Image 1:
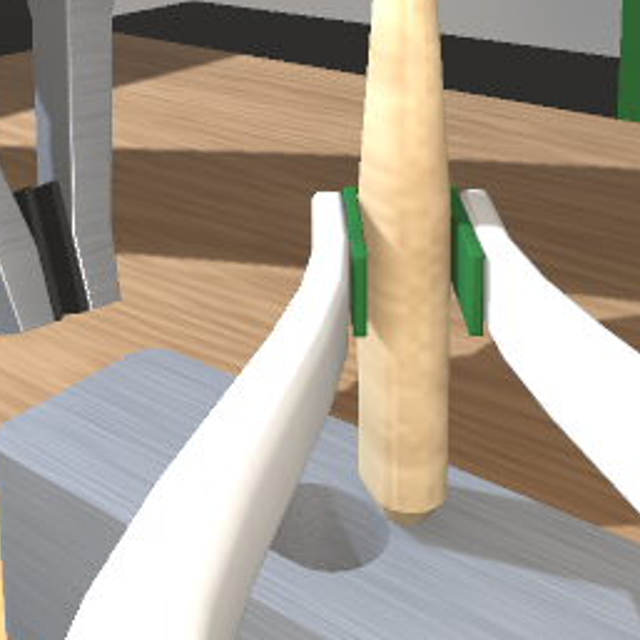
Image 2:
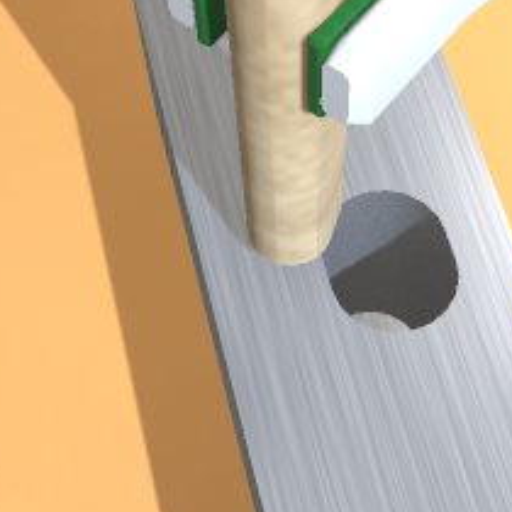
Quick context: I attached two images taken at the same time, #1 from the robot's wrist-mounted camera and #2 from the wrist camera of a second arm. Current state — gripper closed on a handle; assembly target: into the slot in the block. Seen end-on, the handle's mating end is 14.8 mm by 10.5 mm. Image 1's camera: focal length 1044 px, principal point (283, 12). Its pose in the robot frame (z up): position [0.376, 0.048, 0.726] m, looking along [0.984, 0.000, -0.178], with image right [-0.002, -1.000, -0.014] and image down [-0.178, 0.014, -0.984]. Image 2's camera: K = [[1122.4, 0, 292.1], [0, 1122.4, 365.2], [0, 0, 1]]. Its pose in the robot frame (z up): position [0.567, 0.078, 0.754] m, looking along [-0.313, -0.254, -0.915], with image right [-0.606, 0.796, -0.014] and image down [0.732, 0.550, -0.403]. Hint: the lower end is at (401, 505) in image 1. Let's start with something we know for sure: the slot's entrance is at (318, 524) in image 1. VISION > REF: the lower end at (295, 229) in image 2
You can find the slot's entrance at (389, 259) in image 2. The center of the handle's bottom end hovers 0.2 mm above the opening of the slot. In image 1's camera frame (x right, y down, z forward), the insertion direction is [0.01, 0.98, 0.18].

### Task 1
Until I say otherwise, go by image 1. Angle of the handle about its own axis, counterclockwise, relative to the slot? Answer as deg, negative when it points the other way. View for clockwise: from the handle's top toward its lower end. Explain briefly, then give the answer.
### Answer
Across its lower end, its midline runs from (381, 510) to (421, 500)
Matched to the slot, that would run from (389, 516) to (413, 494)
So it's rolled about 31° clockwise
Final answer: -31

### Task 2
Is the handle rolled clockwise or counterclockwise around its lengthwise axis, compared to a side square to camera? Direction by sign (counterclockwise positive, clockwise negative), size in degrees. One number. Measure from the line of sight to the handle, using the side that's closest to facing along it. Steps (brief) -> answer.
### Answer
Across its lower end, its midline runs from (381, 510) to (421, 500)
Square to the camera, that would run from (379, 504) to (424, 506)
So it's rolled about 28° counterclockwise
Final answer: 28

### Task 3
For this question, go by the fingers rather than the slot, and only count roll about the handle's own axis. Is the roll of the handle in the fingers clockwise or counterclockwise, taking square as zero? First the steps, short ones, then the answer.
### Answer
Across its lower end, its midline runs from (381, 510) to (421, 500)
Square in the fingers, that would run from (379, 505) to (424, 505)
So it's rolled about 22° counterclockwise
Final answer: counterclockwise

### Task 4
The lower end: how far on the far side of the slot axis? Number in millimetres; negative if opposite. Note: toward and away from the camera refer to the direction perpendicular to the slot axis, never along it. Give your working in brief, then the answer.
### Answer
Image 1: lower end at (401, 505), slot at (318, 524)
Image 2: lower end at (295, 229), slot at (389, 259)
Let g be the gap along the axis, d the offset away from image 1's camera, and s the offset to the right in image 1
s ≈ 11.6 mm
In image 1 it looks 2.5 mm out along the axis: 0.81 g + 0.59 d - 0.03 s = 2.5
In image 2 it looks 2.2 mm out along the axis: 0.49 g - 0.73 d + 0.47 s = 2.2
Solving: g = 0.2 mm, d = 4.6 mm
Final answer: 4.6

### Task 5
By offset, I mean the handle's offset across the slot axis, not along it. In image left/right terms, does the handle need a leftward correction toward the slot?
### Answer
Yes

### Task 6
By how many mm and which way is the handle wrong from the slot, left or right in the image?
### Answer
11.6 mm right
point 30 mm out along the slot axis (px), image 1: (317, 322)
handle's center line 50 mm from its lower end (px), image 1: (403, 168)
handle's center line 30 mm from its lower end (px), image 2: (292, 78)
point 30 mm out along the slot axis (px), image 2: (408, 113)
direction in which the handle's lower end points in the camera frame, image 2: [0.01, 0.40, 0.92]
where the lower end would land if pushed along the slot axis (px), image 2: (295, 230)
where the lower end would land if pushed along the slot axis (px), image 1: (401, 506)

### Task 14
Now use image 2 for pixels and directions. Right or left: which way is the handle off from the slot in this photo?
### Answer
It's off to the left.

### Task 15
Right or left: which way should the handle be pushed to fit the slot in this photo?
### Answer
It should be pushed to the right.
